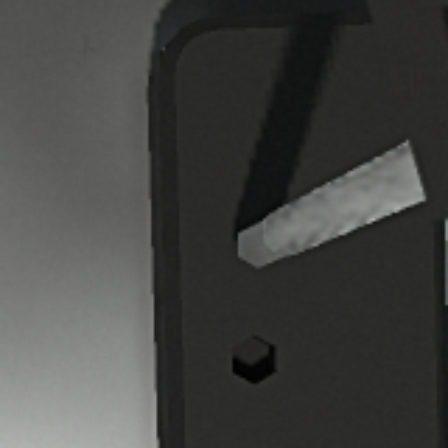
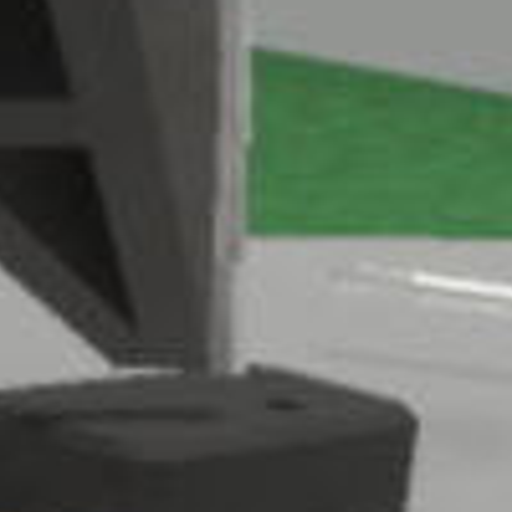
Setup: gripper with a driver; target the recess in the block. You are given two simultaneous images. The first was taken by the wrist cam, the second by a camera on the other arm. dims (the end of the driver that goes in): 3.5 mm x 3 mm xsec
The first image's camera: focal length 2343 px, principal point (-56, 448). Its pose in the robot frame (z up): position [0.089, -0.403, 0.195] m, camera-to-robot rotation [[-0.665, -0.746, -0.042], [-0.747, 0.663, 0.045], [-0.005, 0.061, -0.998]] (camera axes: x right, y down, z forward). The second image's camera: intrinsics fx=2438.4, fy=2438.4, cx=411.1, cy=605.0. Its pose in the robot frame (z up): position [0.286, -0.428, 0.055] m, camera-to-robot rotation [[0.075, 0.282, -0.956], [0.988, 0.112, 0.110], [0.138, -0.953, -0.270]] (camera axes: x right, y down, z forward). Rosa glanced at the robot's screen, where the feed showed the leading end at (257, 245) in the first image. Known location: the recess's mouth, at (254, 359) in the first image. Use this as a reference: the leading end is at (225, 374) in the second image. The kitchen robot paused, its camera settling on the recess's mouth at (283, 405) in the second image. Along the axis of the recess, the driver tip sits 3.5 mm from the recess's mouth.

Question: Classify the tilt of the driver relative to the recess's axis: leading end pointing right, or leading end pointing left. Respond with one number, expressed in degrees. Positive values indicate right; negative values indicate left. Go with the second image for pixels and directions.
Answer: 7
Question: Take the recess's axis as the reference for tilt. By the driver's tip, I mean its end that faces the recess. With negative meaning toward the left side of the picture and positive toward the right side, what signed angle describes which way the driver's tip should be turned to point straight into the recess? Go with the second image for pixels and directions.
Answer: -7°
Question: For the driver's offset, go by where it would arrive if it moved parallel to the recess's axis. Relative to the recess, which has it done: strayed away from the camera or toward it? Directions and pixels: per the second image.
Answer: toward
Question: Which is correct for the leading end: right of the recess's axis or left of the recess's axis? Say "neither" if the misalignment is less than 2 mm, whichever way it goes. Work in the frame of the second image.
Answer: Left
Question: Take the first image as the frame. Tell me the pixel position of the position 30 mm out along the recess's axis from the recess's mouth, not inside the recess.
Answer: (312, 370)
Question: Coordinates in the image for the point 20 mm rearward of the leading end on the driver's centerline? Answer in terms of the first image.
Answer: (319, 216)
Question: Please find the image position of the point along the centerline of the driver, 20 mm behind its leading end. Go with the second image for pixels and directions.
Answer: (226, 140)
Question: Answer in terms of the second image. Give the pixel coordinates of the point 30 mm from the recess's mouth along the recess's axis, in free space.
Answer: (326, 68)
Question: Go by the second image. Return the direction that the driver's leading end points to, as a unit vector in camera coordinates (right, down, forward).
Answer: [-0.03, 0.96, 0.28]
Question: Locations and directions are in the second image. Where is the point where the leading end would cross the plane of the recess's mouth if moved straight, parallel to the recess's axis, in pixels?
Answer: (220, 413)
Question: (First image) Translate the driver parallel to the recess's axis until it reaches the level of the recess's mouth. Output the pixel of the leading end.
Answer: (251, 246)
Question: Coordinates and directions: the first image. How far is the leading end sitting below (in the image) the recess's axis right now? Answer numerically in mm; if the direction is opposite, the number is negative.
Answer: -9
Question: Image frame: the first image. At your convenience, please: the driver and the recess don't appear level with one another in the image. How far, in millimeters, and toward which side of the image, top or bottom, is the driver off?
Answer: Toward the top, 9 mm
